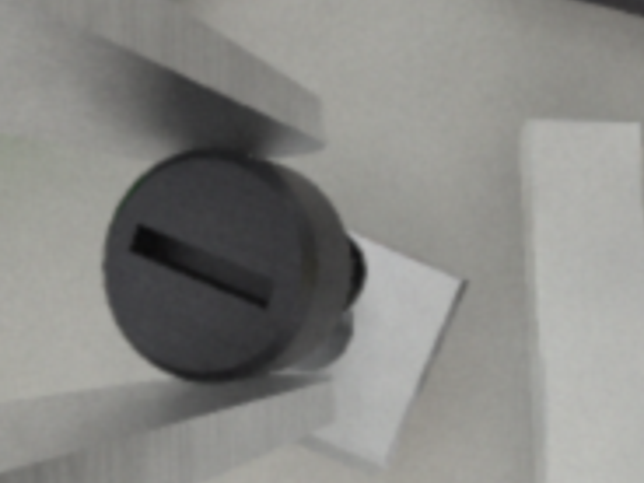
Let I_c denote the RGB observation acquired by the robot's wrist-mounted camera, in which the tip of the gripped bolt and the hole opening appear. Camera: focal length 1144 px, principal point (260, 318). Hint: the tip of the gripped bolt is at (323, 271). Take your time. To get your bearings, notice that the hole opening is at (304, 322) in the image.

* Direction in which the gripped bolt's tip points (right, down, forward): [0.36, -0.02, 0.93]
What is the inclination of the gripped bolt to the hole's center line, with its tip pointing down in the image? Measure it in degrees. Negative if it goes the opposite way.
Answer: -11
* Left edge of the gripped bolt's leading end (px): (281, 271)
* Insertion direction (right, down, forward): [-0.02, 0.18, 0.98]
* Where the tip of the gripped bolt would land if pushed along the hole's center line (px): (317, 290)
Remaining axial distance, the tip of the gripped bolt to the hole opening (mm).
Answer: Unclear when looking along the axis: probably 2 to 18 mm. A side view would help.
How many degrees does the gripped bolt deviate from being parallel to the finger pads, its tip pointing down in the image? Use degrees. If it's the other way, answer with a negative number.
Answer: 0
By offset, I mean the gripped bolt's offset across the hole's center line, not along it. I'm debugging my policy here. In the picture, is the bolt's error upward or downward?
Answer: Upward
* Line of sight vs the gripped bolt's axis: 18°
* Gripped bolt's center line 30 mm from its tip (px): (231, 267)
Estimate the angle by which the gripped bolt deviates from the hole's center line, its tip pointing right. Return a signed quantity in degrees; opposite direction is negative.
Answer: 22
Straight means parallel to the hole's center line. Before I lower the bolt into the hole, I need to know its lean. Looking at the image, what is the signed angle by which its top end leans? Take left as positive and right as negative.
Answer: 22°
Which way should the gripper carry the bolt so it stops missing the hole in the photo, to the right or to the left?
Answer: It should carry it to the left.
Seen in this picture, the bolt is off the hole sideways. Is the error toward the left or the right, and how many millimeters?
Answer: Toward the right, 2 mm
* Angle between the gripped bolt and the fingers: 0°
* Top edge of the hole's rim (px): (304, 273)
